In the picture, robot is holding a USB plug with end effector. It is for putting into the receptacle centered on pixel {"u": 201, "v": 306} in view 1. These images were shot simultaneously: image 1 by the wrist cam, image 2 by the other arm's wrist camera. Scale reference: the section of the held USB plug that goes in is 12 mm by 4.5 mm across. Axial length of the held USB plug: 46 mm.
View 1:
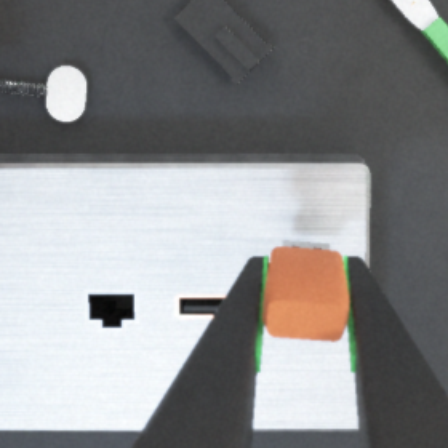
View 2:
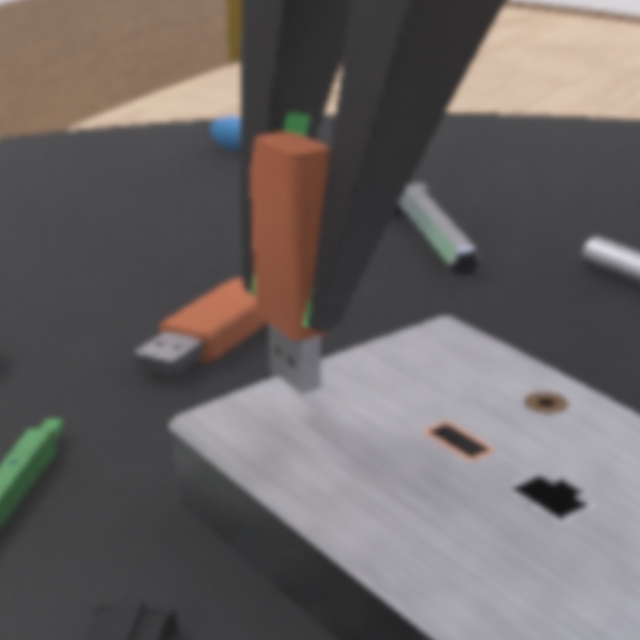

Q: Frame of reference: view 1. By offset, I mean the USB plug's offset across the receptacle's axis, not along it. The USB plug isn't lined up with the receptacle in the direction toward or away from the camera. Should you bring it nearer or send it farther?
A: Farther

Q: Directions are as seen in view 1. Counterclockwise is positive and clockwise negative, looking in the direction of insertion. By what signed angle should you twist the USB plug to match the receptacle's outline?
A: +5°

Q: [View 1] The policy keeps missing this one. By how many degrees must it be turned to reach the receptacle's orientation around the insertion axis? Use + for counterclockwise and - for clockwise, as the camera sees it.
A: 5°

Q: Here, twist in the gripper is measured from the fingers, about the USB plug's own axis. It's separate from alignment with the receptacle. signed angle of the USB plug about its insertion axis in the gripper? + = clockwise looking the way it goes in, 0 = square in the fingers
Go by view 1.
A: +5°

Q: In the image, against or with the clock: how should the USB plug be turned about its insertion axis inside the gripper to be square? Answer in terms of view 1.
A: against the clock

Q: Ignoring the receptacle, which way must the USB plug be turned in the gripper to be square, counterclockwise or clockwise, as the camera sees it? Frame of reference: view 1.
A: It must be turned counterclockwise in the gripper.

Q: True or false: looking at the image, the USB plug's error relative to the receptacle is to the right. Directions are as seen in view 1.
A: True

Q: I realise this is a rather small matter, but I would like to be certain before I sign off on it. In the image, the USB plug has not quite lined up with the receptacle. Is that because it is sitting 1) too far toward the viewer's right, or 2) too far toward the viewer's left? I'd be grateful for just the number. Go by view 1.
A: 1

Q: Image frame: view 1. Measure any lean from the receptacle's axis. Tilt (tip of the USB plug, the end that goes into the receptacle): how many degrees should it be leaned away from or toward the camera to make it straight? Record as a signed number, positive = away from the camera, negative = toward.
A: 2°

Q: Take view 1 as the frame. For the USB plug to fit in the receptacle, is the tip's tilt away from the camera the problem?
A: No

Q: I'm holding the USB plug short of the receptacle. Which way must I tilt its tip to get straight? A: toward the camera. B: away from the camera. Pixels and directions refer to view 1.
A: B
